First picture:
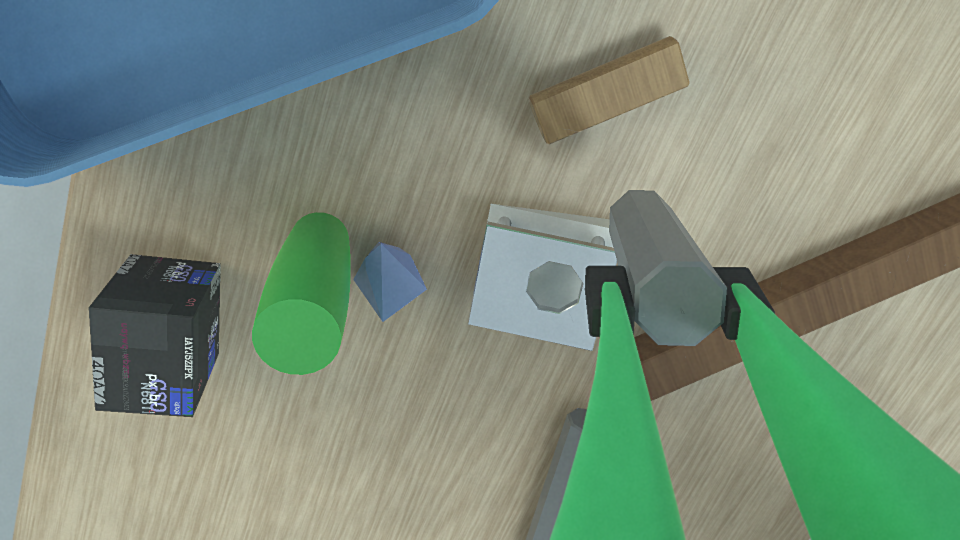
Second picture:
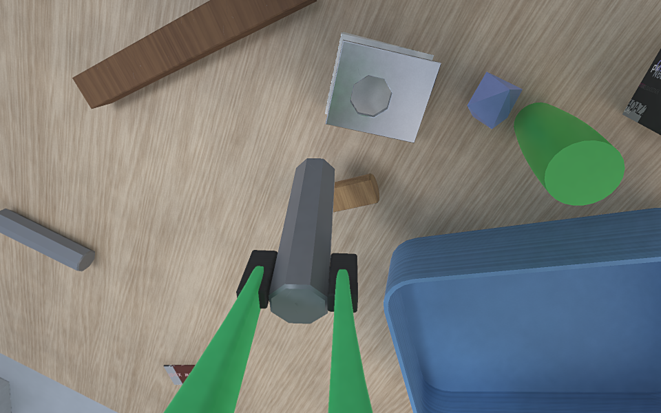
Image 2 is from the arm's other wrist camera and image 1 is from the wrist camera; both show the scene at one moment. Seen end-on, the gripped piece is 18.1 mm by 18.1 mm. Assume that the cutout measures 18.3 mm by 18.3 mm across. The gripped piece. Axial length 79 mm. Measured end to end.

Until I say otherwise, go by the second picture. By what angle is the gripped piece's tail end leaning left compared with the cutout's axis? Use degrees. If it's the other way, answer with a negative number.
1
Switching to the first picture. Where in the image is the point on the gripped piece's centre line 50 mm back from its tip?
(661, 265)
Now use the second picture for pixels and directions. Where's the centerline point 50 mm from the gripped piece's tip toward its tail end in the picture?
(306, 244)
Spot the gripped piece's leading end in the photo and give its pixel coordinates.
(315, 174)
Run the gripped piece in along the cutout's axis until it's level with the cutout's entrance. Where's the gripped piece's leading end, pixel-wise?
(317, 159)
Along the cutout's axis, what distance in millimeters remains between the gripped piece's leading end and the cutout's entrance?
18 mm
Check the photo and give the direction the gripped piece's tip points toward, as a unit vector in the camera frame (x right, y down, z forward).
[0.04, -0.59, 0.81]
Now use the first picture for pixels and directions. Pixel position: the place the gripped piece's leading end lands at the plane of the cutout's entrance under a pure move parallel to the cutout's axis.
(634, 200)
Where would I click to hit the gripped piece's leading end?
(639, 219)
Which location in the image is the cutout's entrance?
(554, 287)
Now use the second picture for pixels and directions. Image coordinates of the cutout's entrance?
(371, 97)
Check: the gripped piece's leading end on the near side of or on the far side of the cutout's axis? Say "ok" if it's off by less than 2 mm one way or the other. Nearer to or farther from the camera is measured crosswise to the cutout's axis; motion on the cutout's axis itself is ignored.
far side
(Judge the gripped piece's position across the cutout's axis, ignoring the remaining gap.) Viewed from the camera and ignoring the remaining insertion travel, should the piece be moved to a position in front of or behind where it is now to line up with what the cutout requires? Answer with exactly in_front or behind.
in_front
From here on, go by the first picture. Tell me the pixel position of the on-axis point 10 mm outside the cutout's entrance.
(553, 300)
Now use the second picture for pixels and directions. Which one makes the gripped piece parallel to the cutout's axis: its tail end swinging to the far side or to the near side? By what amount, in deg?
near side, 6°
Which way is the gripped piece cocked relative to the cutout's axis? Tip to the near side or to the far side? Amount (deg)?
near side, 6°
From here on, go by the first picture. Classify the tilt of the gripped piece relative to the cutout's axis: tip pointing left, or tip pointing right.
left
